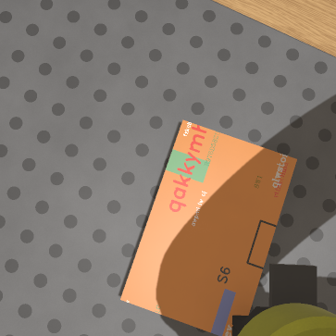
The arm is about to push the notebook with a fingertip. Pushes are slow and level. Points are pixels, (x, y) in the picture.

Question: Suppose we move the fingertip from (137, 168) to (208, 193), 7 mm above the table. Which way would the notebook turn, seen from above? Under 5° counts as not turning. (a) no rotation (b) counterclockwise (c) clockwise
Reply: c
